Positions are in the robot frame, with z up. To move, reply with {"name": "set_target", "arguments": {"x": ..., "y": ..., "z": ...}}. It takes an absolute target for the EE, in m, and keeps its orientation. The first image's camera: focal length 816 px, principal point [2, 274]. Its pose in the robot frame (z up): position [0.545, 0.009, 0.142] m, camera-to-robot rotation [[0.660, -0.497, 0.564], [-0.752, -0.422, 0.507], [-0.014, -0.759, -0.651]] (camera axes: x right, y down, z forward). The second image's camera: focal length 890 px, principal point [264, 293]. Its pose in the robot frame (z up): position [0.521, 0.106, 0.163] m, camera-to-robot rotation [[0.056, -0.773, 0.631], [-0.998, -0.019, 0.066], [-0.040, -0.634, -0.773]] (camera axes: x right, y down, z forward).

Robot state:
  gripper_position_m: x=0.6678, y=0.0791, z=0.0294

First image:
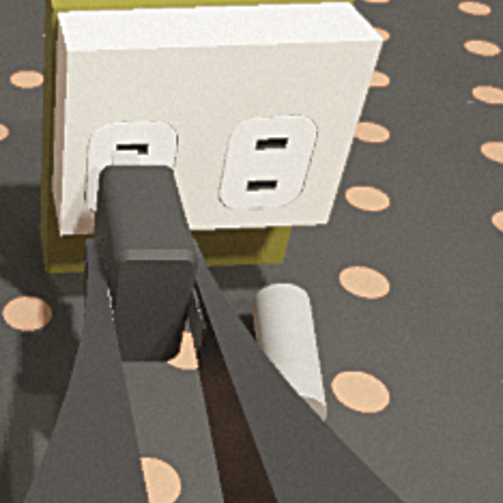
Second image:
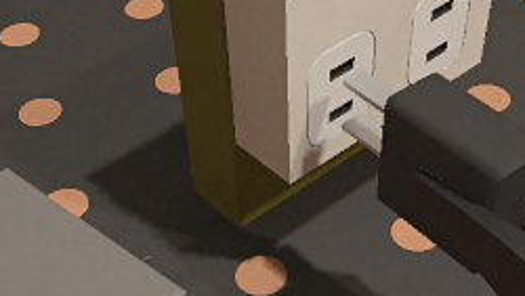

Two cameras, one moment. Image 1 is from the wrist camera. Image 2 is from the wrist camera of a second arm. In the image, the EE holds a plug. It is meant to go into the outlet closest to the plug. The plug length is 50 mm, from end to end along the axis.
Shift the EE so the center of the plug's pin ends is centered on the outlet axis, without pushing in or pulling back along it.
{"name": "set_target", "arguments": {"x": 0.6704, "y": 0.0764, "z": 0.0258}}
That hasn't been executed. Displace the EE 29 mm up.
{"name": "set_target", "arguments": {"x": 0.6678, "y": 0.0791, "z": 0.0584}}
